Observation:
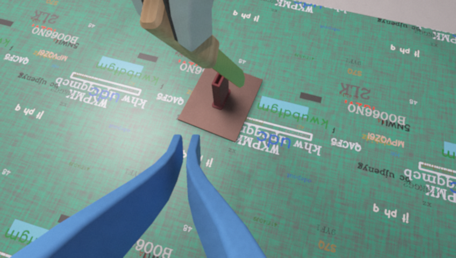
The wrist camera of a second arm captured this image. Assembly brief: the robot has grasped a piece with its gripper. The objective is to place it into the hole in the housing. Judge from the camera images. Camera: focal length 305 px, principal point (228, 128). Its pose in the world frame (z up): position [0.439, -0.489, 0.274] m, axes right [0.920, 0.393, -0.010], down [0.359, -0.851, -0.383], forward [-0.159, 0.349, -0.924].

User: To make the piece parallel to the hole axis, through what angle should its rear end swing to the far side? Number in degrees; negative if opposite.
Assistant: 15
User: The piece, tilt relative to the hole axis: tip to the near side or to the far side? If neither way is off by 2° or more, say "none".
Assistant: far side
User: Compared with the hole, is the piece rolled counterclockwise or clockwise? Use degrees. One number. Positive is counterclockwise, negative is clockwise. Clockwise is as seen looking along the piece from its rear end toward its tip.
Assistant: 9
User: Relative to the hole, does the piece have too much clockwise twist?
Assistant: No.
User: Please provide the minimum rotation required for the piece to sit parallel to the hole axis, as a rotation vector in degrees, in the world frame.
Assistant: [-21, 15, 0]
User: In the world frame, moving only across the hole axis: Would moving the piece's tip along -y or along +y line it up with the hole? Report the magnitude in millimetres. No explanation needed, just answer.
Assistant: 4.3 mm +y
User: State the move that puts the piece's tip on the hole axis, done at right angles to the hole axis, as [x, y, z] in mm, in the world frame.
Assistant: [-24.2, 4.3, 0.0]
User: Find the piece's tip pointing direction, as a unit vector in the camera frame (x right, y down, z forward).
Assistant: [0.38, 0.13, 0.92]
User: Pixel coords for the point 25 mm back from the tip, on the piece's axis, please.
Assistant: (233, 72)
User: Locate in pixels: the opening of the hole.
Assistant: (220, 76)
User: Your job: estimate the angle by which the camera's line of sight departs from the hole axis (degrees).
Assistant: 32
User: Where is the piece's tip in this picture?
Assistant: (244, 81)
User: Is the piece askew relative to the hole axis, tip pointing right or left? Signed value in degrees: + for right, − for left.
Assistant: 22
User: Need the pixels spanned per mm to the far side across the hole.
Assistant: 1.0
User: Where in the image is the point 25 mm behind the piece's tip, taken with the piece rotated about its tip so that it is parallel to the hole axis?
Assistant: (245, 64)
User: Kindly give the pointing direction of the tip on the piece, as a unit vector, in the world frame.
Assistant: [0.25, 0.36, -0.90]
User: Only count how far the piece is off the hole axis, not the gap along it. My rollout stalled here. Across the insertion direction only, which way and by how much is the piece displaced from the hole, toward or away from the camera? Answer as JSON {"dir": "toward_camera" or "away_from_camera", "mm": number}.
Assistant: {"dir": "toward_camera", "mm": 13.3}
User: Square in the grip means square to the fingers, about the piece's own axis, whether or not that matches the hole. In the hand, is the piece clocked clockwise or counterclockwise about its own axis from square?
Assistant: counterclockwise
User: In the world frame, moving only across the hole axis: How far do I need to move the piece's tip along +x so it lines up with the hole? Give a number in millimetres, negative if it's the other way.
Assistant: -24.2
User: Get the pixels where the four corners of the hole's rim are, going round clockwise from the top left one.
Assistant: (222, 68), (225, 69), (217, 83), (214, 82)
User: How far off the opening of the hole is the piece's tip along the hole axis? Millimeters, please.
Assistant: 12.2 mm
